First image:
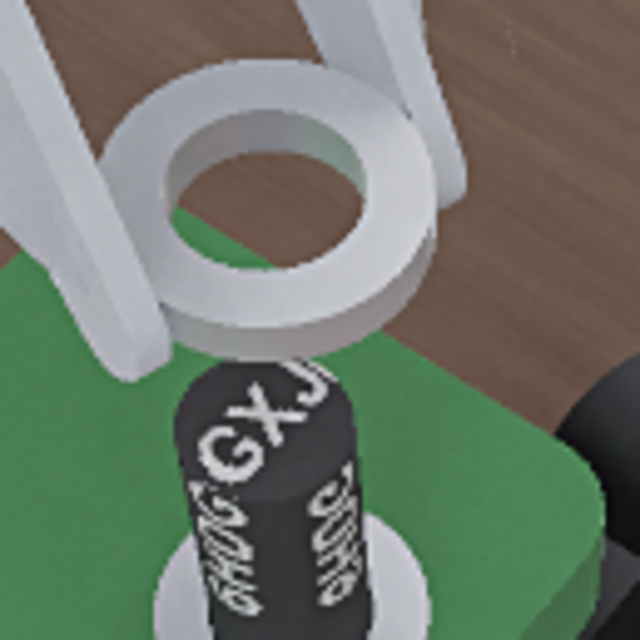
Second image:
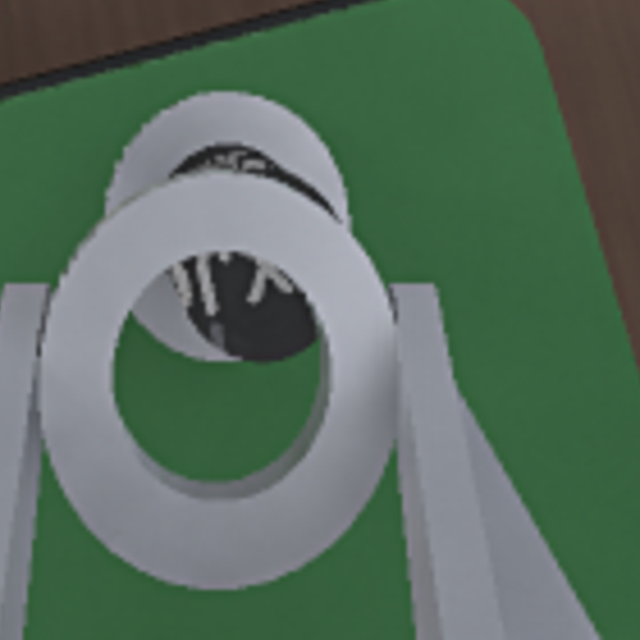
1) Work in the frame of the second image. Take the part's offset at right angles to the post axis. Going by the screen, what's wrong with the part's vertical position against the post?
It's low
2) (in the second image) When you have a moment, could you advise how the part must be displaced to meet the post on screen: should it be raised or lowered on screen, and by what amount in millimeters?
Raised, 4.7 mm
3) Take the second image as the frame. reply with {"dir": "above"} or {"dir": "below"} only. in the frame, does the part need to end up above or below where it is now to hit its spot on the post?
{"dir": "above"}
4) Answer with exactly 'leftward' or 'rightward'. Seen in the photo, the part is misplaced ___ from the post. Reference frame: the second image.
leftward
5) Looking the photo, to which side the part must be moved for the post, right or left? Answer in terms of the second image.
Right
